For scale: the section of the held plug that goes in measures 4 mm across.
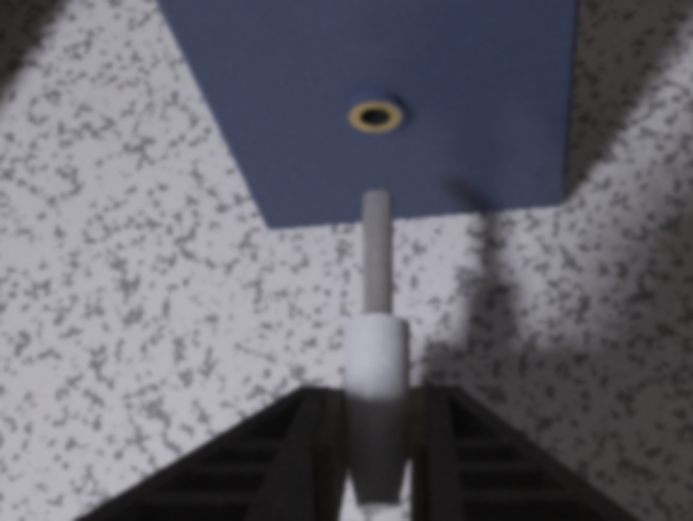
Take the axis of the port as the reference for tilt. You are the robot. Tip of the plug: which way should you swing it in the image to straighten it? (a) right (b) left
b
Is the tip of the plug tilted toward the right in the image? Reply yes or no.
yes
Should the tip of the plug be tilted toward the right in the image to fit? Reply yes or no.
no
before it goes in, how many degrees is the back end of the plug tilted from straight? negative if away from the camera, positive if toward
-5°
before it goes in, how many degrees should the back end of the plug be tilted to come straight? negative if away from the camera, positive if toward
+5°
